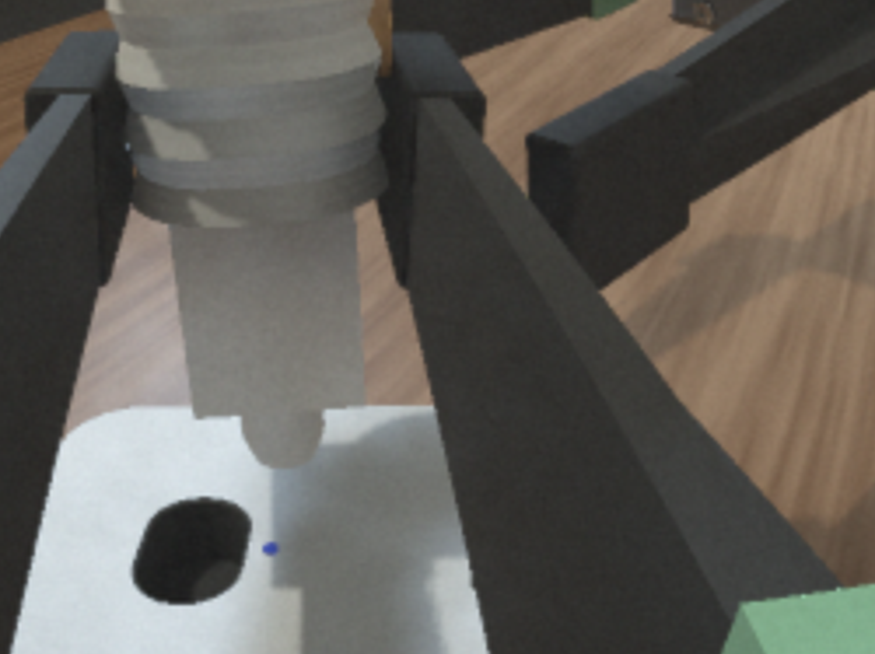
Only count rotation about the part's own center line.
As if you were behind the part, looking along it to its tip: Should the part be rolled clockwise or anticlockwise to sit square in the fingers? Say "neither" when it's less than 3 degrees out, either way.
neither
